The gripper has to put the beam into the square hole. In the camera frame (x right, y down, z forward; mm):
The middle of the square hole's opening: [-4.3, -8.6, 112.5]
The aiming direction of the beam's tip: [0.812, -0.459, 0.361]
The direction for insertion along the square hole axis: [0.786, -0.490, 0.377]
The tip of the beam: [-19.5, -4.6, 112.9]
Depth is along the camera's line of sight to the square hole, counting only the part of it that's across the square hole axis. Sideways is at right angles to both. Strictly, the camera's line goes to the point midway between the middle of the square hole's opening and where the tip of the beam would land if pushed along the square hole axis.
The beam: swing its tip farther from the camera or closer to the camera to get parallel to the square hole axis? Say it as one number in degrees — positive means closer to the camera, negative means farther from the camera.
-1
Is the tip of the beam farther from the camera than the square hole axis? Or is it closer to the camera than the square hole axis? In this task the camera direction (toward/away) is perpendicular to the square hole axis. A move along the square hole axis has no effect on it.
Farther
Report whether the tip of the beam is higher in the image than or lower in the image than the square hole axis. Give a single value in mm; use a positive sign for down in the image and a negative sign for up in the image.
-4
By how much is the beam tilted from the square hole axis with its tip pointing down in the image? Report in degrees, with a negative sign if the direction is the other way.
+2
